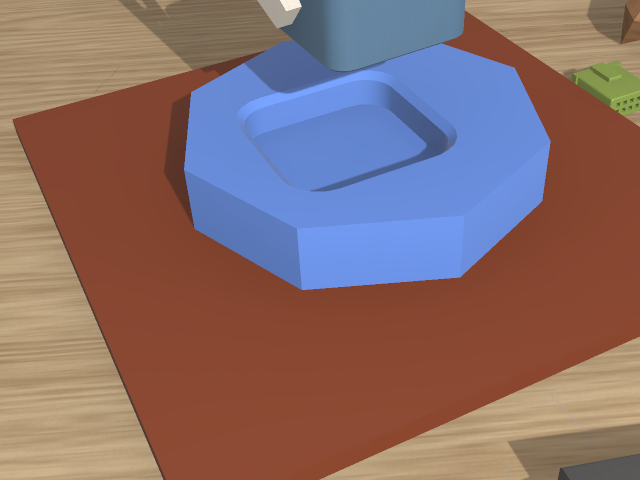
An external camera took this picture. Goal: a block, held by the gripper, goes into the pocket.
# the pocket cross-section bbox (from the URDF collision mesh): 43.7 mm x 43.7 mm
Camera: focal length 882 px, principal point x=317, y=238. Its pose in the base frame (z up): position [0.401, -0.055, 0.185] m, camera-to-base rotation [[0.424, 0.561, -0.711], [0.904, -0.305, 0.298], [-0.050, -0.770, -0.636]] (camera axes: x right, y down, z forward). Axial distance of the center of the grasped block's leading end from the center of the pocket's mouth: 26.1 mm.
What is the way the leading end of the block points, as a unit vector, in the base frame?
[0.00, 0.00, -1.00]
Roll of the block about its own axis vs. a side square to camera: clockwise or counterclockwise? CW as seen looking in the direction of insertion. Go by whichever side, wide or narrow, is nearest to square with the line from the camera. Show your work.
Across its leading end, its midline runs from x=300, y=45 to x=426, y=7
Square to the camera, that would run from x=291, y=28 to x=438, y=23
So it's rolled about 30° counterclockwise
Final answer: counterclockwise
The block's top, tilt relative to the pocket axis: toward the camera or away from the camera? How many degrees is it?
0°
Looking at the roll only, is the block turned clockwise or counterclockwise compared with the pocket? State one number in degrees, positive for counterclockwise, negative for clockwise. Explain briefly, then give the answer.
Across its leading end, its midline runs from x=300, y=45 to x=426, y=7
Matched to the pocket, that would run from x=298, y=43 to x=427, y=8
So it's rolled about 2° counterclockwise
Final answer: +2
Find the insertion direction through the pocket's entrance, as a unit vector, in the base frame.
[0.00, 0.00, -1.00]
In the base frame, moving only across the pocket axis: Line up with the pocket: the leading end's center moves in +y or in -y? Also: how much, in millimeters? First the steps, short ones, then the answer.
Move right ≈ -5.9 mm, along [0.44, 0.90, 0.00]
Move away from the camera ≈ -2.6 mm, along [-0.90, 0.44, 0.00]
y: -5.9 × 0.9 + -2.6 × 0.44 = -6.5 mm
Final answer: 6.5 mm -y
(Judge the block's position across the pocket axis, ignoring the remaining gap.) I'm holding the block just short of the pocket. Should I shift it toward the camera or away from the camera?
I should shift it toward the camera.
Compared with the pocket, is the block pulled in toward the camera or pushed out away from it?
Pushed out
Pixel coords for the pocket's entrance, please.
x=343, y=125
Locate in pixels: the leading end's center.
x=364, y=25
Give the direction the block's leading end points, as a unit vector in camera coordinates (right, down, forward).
[0.05, 0.77, 0.64]
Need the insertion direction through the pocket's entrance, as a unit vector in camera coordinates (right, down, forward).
[0.05, 0.77, 0.64]
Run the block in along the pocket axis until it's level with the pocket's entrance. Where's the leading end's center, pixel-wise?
x=366, y=119
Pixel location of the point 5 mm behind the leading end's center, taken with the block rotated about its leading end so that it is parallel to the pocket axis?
x=364, y=6
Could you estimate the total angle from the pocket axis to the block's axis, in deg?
0
